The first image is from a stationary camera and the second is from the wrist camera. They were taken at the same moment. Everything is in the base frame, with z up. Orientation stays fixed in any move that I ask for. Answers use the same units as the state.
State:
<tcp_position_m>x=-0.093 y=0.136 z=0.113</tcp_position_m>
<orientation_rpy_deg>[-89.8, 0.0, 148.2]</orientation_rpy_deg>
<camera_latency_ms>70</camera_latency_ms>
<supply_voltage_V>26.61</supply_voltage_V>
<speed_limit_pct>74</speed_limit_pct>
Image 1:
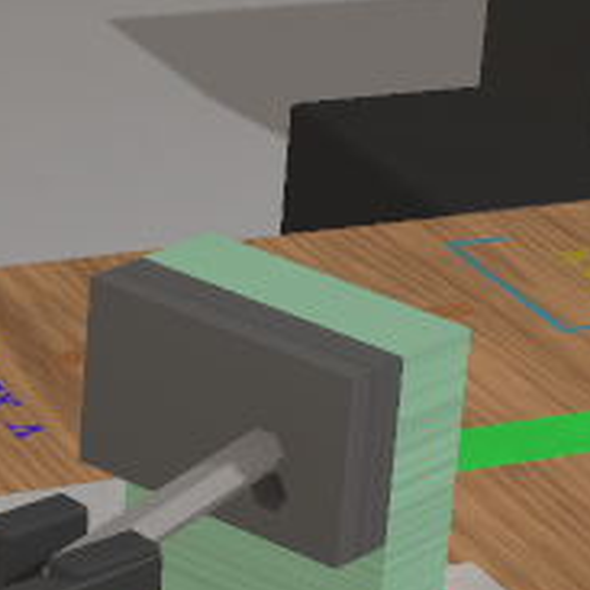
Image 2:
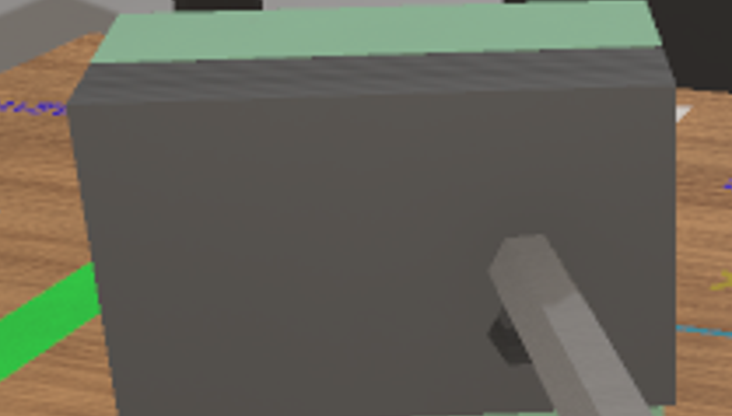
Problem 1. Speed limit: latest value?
74%

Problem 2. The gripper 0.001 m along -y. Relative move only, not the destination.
x=0.000 y=-0.001 z=0.000
